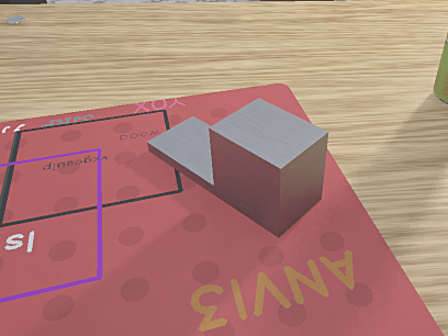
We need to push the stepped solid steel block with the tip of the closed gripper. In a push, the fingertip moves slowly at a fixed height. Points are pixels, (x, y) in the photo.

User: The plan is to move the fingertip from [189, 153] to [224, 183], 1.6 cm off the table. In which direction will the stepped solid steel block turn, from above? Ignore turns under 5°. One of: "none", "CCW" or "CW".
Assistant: CCW
